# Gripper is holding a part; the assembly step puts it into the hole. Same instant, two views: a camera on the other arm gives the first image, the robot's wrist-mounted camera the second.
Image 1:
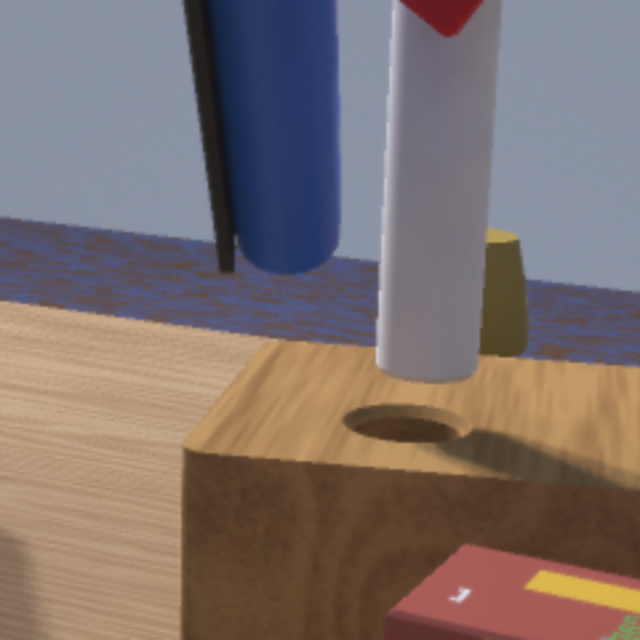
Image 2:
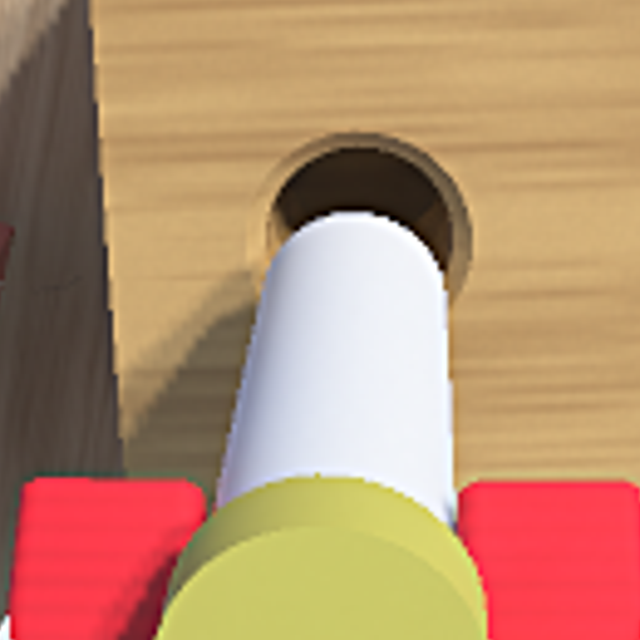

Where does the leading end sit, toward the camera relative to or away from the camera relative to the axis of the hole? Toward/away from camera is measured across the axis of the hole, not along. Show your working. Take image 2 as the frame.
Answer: Image 2: leading end at [353, 298], hole at [358, 243]
Image 1: leading end at [426, 371], hole at [407, 422]
Let g be the gap along the axis, d the offset away from image 2's camera, and s the offset to the right in image 2
s ≈ 0.0 mm
In image 2 it looks 4.4 mm out along the axis: 0.27 g + 0.96 d = 4.4
In image 1 it looks 7.5 mm out along the axis: 0.96 g - 0.06 d + 0.29 s = 7.5
Solving: g = 8.0 mm, d = 2.3 mm
Answer: Away
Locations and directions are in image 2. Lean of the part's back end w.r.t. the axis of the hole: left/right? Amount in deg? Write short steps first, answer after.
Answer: Leading end at [353, 298]
50 mm back along its center line: [332, 547]
If it were straight, that would be at [332, 546]
The difference has a component of 0.2 px right
At about 17.12 px/mm, that's 0.2 / 17.12 = 0.0 mm
Its back end leans asin(0.0 / 50) = 0° that way
Answer: 0°
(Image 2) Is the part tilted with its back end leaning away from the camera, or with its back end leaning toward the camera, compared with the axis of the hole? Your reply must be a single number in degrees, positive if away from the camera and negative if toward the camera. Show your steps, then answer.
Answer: Leading end at [353, 298]
50 mm back along its center line: [332, 547]
If it were straight, that would be at [332, 546]
The difference has a component of 0.4 px away from the camera
At about 15.66 px/mm, that's 0.4 / 15.66 = 0.0 mm
Its back end leans asin(0.0 / 50) = 0° that way
Answer: 0
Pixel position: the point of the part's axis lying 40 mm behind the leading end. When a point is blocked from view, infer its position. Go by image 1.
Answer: [442, 85]
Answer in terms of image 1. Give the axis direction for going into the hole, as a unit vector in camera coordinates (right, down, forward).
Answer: [-0.04, 0.96, 0.28]
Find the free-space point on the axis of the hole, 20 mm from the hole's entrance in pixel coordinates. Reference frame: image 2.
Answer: [352, 315]
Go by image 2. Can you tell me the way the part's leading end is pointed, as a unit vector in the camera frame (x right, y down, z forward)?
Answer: [0.00, -0.25, 0.97]
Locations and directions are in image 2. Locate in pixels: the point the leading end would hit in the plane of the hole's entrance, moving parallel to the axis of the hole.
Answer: [356, 270]
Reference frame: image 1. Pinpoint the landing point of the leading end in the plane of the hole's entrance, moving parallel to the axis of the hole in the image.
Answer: [423, 424]
